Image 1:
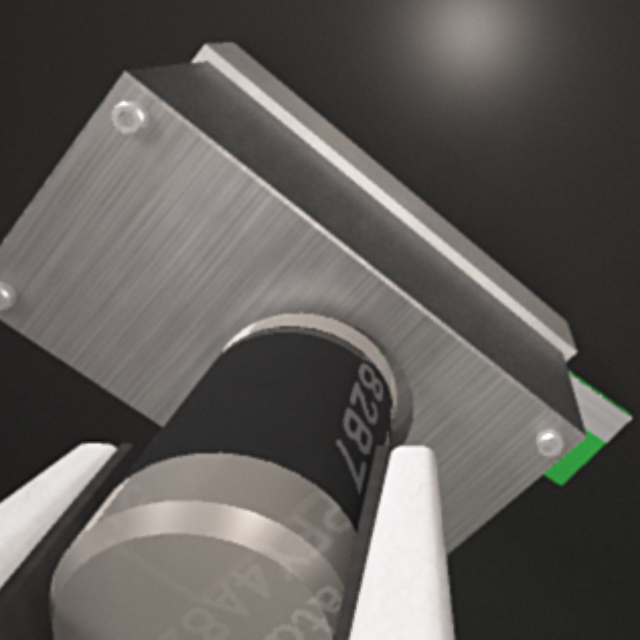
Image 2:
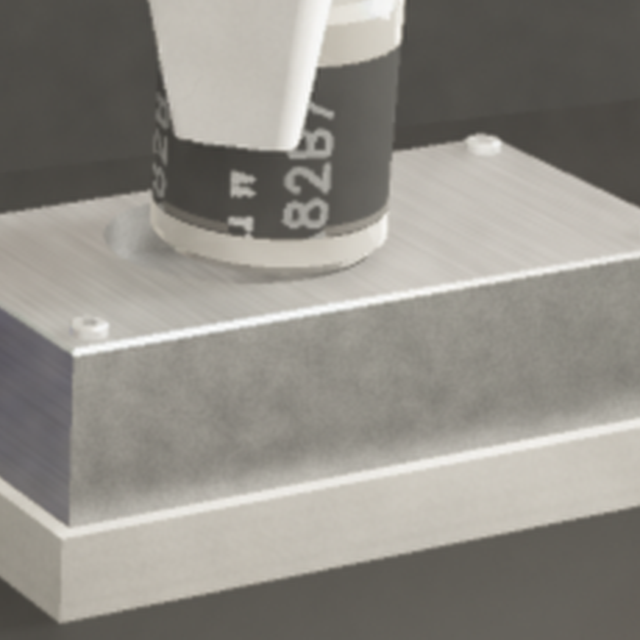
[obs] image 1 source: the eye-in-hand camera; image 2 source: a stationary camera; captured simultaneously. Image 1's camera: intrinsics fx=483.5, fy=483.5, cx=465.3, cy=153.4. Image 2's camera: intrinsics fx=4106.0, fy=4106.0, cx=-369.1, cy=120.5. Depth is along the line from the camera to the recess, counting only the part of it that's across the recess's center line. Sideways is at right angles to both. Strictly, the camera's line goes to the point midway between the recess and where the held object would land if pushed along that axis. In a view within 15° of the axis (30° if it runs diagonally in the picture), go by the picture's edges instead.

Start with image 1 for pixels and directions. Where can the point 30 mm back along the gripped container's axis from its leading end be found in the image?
(239, 543)

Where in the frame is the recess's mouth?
(312, 405)

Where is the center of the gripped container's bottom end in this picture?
(308, 388)

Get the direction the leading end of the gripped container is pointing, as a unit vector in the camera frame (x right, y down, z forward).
[0.00, -0.23, 0.97]

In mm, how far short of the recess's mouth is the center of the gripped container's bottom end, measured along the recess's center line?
0.6 mm

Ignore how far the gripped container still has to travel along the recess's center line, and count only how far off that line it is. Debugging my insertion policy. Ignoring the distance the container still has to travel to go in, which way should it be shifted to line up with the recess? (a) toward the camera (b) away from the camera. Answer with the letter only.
b

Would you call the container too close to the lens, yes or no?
Yes

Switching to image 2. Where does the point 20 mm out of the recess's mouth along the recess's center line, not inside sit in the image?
(242, 112)

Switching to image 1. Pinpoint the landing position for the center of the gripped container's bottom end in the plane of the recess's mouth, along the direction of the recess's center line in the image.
(309, 386)

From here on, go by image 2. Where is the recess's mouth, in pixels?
(237, 237)

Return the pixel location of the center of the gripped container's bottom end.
(266, 237)

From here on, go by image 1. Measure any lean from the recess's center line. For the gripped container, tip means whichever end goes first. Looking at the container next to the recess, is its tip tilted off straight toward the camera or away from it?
Its tip is tilted off away from the camera.

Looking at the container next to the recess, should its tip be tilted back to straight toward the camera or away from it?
Its tip should be tilted back toward the camera.

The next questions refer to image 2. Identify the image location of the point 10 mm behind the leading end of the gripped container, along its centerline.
(270, 175)

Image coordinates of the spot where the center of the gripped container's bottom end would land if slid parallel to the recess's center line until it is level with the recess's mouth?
(266, 241)

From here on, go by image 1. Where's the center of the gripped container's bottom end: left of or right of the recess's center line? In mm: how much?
left, 2.1 mm

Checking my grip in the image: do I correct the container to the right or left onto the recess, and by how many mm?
Right, 2.1 mm

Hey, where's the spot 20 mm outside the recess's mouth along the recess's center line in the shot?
(273, 499)

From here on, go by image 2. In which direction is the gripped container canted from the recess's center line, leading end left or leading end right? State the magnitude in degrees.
left, 1.2 degrees

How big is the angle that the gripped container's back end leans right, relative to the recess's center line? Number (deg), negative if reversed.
1.2
